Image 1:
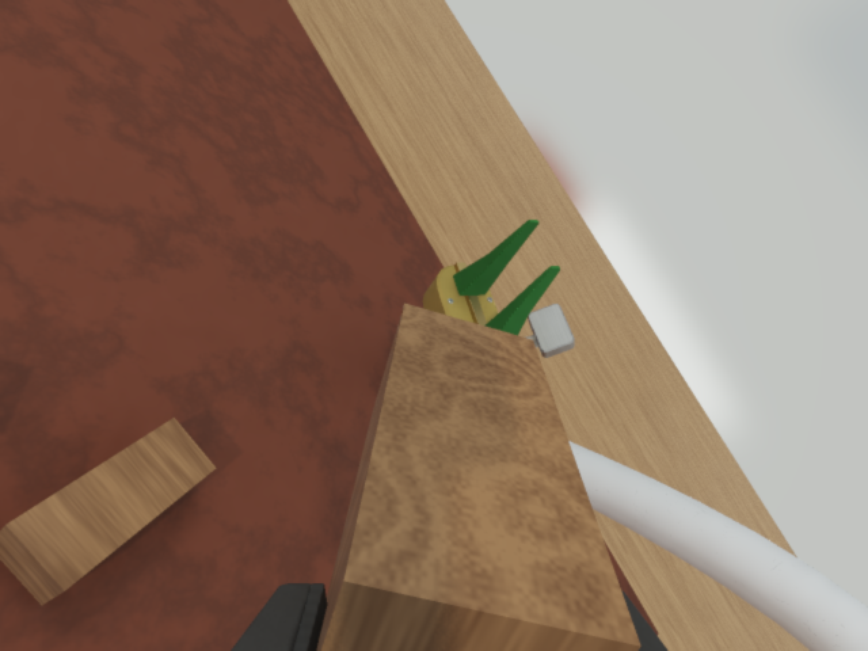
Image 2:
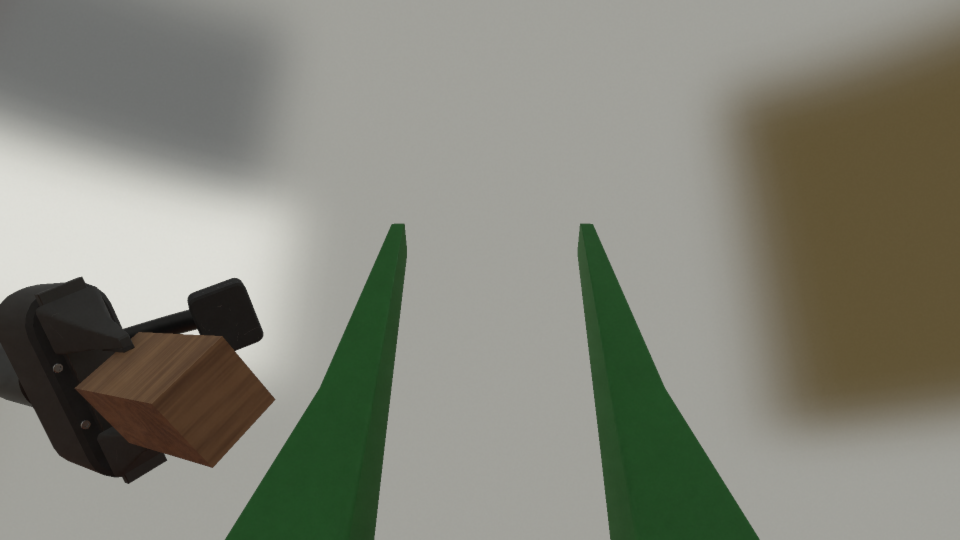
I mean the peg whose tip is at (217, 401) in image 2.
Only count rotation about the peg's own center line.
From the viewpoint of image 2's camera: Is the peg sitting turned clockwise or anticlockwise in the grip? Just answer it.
Anticlockwise

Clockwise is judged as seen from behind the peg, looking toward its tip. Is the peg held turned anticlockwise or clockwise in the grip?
Clockwise

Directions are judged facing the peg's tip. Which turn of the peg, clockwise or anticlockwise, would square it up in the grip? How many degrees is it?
Clockwise, 17°

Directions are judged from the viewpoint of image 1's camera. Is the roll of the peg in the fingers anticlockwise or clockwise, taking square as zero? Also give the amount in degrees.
Clockwise, 17°
